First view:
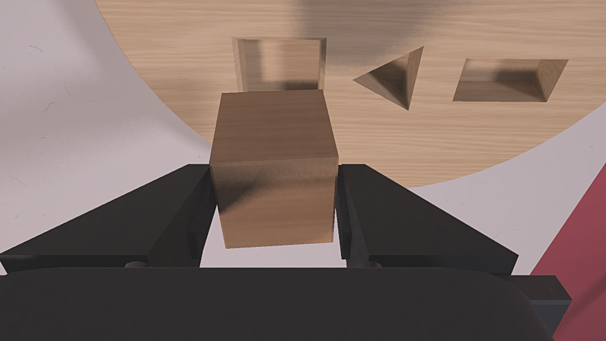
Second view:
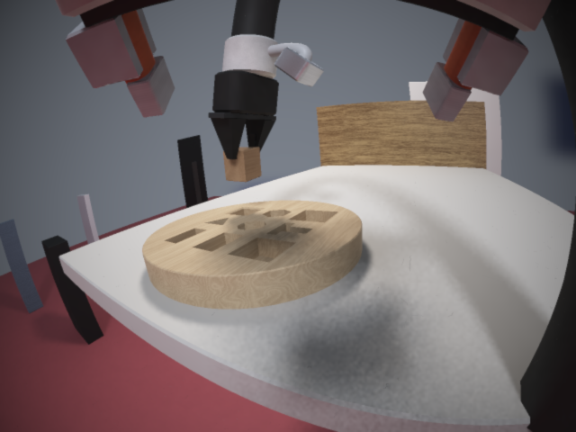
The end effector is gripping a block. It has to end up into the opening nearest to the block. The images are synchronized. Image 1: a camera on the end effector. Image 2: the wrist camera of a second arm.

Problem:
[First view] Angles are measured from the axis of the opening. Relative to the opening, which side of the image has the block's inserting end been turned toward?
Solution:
Left

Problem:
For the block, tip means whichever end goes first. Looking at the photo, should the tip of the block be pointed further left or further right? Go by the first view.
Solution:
It should be pointed further right.

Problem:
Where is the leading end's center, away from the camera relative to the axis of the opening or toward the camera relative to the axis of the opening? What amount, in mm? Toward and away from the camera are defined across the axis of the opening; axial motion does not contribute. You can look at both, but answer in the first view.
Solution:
Toward, 4.6 mm

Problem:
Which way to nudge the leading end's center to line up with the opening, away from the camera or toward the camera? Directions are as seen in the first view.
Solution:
Away

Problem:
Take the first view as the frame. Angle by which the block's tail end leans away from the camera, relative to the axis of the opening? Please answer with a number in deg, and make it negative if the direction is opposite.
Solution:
-5.3

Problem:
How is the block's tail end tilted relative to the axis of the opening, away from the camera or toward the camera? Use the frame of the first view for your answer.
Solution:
Toward
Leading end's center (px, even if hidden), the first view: (274, 132)
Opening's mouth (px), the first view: (280, 79)
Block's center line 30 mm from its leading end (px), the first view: (276, 191)
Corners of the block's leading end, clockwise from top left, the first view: (224, 93), (320, 90), (318, 164), (235, 168)
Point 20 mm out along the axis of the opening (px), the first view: (278, 106)
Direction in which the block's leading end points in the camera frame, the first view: [-0.07, -0.63, 0.78]
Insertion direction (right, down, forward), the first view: [0.00, -0.69, 0.72]
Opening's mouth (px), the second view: (245, 210)
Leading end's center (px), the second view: (243, 178)
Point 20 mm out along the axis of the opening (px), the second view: (243, 195)
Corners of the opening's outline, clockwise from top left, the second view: (226, 213), (243, 207), (263, 208), (247, 215)
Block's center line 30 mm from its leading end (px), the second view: (241, 154)
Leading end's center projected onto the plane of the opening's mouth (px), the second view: (247, 211)
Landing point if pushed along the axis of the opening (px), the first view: (280, 69)

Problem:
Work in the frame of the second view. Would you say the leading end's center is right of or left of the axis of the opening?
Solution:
Right

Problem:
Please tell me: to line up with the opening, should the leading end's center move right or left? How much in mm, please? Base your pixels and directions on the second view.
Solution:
Left, 3.5 mm
